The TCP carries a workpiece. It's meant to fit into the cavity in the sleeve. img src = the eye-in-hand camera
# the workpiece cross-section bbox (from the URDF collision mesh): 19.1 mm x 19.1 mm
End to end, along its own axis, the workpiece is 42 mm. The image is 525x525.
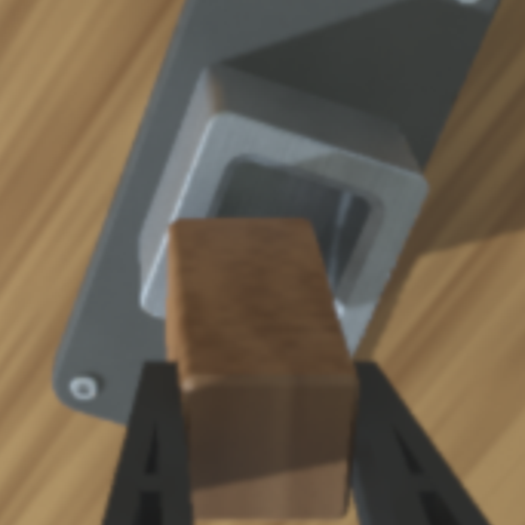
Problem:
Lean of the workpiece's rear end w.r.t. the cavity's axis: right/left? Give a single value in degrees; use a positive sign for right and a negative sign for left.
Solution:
0
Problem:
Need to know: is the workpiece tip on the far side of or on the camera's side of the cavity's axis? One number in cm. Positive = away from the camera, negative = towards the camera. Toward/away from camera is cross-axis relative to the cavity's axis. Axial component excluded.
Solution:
0.08
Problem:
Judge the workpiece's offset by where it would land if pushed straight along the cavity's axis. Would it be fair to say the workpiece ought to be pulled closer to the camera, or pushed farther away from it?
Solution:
pulled
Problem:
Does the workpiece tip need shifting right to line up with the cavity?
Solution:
yes
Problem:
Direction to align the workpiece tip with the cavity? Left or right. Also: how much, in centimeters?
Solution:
0.68 cm right
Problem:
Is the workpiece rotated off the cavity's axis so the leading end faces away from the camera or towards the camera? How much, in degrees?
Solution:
3° towards
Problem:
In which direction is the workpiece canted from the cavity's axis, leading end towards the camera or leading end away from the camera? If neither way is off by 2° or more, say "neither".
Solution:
towards
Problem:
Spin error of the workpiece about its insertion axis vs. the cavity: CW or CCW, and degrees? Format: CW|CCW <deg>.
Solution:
CCW 19
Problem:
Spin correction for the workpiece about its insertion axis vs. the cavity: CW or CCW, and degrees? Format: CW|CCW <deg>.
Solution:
CW 19
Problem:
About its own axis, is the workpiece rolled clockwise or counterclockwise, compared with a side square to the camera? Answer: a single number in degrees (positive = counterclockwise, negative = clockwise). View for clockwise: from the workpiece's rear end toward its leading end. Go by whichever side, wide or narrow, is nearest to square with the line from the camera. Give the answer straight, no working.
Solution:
-11
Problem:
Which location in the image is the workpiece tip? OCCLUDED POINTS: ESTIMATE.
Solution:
(237,280)
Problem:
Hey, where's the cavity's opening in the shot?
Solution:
(282,247)
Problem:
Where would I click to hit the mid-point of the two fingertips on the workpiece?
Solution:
(258,394)
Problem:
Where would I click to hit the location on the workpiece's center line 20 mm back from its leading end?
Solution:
(250,354)
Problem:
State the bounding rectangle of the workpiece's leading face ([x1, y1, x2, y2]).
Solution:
[171, 221, 305, 336]
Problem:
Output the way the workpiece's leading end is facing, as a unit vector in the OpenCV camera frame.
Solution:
[0.00, -0.43, 0.90]
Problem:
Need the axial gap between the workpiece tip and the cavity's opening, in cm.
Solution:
0.60
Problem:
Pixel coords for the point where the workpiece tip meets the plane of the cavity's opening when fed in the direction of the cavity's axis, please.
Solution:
(234,262)
